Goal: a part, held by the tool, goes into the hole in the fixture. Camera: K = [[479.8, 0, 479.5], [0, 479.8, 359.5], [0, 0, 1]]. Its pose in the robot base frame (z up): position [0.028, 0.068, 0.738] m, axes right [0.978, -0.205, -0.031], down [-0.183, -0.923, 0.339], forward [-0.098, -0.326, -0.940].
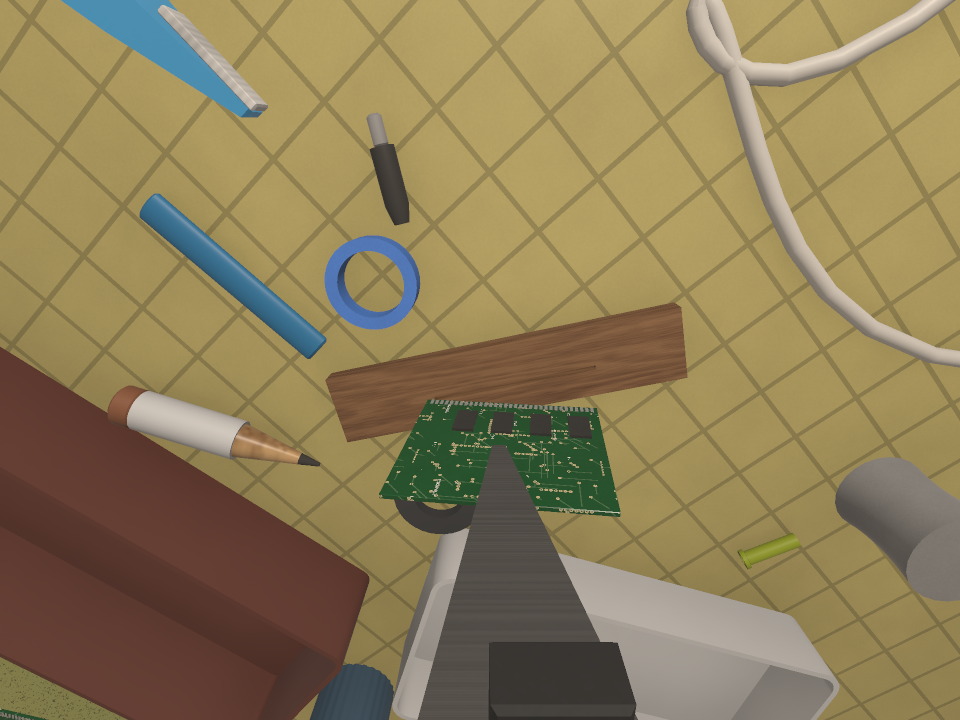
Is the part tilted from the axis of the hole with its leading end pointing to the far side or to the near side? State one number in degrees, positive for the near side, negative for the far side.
1

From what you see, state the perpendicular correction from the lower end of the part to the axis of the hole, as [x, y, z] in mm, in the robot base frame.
[2.6, 5.2, 0.0]

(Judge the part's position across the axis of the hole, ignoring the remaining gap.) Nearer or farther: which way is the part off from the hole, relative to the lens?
Farther

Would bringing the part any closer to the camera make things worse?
No

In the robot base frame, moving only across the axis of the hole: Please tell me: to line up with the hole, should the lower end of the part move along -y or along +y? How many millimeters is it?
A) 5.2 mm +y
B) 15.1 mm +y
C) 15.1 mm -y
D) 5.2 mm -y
A

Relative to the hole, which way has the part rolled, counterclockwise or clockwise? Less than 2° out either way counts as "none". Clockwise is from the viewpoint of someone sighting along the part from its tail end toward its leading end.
Clockwise

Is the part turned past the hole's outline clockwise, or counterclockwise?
clockwise

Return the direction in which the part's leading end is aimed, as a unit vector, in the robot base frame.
[0.09, 0.00, -1.00]

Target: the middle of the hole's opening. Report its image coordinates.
[513, 383]

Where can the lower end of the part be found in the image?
[510, 405]

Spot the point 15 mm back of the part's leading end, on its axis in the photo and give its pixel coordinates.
[508, 422]

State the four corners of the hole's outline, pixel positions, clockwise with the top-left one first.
[436, 396], [592, 365], [593, 370], [437, 400]

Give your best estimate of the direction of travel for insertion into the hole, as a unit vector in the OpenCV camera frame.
[0.03, -0.34, 0.94]

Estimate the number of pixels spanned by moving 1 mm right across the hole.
2.4

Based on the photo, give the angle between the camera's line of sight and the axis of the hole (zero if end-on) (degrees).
23

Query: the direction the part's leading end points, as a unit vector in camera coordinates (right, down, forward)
[0.12, -0.35, 0.93]

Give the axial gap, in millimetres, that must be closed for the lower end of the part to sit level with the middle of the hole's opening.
9.2 mm

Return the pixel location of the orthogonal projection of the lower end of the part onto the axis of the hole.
[514, 392]

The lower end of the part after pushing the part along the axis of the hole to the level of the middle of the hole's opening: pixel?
[509, 395]
